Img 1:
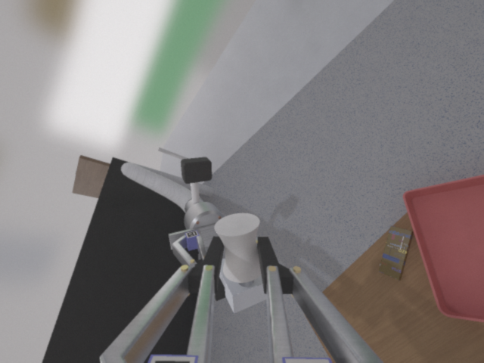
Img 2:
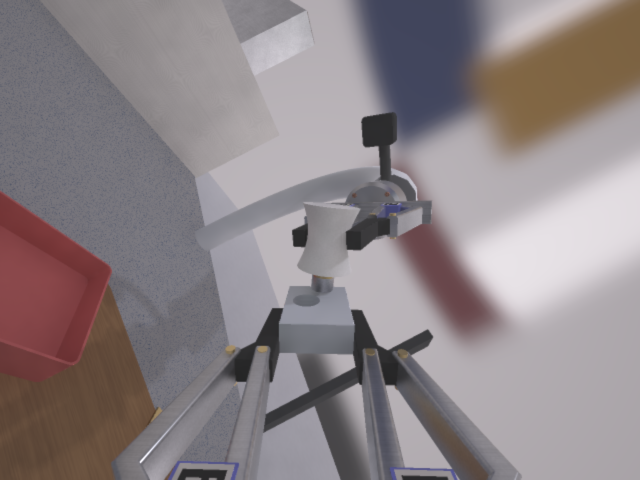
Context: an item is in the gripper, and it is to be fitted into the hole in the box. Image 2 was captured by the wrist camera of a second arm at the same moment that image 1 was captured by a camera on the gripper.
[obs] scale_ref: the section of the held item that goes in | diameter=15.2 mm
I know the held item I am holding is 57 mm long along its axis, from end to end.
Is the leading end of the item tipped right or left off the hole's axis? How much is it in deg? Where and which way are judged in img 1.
4.4° right
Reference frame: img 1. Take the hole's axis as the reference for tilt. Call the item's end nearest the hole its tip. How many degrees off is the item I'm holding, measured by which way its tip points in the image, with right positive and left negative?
4.4°
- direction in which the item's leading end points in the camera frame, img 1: [0.14, 0.95, 0.28]
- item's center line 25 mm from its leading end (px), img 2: (325, 253)
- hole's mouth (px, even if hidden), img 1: (249, 269)
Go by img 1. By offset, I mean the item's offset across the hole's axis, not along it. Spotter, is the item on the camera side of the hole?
Yes
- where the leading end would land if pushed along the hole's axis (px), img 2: (321, 291)
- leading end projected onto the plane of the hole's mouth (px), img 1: (246, 282)
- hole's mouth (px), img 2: (306, 300)
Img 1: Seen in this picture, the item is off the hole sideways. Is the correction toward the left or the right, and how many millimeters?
Toward the right, 3 mm
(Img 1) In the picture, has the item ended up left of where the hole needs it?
Yes
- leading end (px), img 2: (321, 288)
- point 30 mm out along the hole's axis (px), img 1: (247, 241)
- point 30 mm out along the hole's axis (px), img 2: (306, 254)
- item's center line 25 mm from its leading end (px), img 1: (242, 256)
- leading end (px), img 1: (246, 280)
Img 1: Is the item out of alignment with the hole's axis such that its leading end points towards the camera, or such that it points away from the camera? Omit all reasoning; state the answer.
away
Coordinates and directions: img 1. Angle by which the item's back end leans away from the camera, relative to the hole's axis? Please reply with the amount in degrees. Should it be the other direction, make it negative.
-2.9
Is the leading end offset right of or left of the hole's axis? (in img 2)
right
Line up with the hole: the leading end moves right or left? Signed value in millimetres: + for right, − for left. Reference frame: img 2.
-10
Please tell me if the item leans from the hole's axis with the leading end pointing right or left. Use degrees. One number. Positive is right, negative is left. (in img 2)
-5.2
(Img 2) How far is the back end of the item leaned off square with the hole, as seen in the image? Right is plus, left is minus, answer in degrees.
5.2°
